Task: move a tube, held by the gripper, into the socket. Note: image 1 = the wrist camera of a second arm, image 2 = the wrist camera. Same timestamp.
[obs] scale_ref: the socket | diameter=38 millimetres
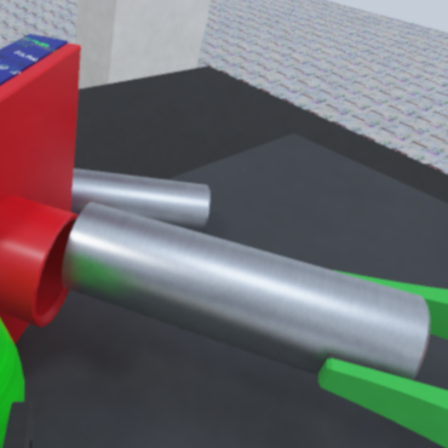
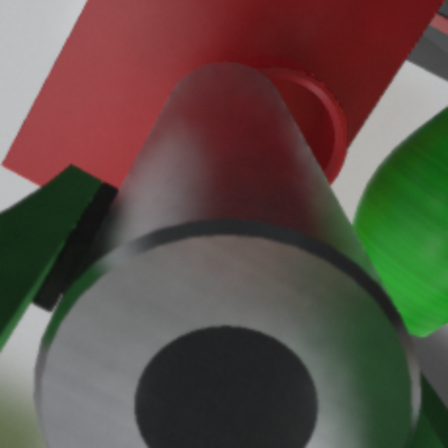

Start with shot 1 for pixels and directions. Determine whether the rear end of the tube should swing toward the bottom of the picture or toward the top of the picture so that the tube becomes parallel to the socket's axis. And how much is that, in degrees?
0°
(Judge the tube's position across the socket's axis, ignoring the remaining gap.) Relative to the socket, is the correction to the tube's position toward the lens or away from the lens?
Toward the lens
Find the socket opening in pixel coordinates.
[60, 271]
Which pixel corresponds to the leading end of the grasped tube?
[80, 245]
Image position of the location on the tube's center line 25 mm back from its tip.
[139, 264]
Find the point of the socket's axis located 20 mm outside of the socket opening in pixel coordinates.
[108, 287]
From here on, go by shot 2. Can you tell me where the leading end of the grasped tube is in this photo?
[224, 123]
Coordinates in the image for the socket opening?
[273, 141]
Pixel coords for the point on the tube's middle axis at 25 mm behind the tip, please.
[224, 145]
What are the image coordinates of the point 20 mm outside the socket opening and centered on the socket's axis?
[279, 160]
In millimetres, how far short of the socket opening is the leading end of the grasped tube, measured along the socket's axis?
1.7 mm
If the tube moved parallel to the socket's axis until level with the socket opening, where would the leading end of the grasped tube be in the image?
[224, 122]
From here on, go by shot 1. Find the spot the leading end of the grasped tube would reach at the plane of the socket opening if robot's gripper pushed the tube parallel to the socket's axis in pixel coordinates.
[76, 244]
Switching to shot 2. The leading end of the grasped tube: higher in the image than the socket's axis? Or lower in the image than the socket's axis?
higher
